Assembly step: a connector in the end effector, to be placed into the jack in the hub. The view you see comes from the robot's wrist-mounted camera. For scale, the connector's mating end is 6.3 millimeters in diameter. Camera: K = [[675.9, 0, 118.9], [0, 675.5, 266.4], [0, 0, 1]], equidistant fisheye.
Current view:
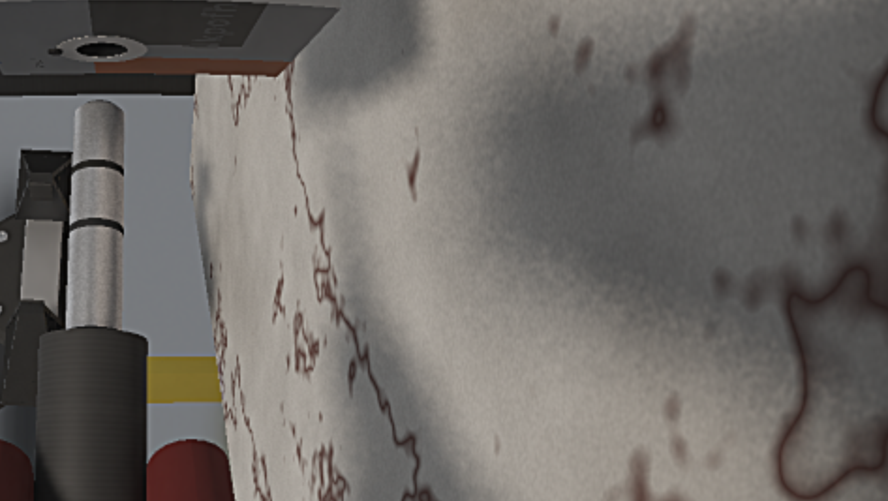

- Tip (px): (99, 109)
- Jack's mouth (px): (102, 49)
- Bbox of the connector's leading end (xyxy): [82, 99, 117, 118]
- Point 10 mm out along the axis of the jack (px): (101, 121)
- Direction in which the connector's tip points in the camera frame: [0.01, -0.95, 0.32]
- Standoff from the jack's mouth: 9.0 mm
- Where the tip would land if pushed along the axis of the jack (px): (100, 42)
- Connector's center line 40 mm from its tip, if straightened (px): (100, 420)

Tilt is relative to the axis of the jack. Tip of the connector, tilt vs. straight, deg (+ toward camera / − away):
-21°

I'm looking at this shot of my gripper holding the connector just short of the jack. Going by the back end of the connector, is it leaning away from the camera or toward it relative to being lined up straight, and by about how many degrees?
Toward the camera, 21°

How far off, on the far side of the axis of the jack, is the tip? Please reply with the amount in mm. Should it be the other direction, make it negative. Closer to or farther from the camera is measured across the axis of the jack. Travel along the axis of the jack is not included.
-3.3

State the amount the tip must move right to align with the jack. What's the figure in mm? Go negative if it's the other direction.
0.3

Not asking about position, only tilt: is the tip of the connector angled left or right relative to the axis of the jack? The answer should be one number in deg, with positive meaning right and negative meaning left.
1
